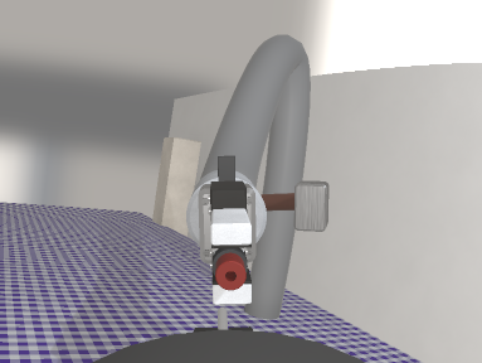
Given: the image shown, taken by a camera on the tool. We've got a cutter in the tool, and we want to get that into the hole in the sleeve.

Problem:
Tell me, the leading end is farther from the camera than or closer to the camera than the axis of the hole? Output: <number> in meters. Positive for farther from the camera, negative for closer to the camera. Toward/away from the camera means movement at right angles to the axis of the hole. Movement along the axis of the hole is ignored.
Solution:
+0.0056

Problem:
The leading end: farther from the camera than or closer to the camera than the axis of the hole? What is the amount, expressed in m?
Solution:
farther, 0.0056 m

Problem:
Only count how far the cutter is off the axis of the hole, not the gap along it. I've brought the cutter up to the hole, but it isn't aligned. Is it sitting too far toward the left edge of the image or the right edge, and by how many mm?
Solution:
The left edge, 4.3 mm

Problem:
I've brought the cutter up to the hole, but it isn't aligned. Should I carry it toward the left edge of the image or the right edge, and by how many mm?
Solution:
The right edge, 4.3 mm
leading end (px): [222, 311]
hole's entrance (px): [230, 276]
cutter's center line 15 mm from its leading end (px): [222, 328]
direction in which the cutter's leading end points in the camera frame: [0.00, -0.33, 0.94]
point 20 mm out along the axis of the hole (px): [232, 291]
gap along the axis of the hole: 0.0257 m
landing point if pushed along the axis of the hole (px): [221, 289]
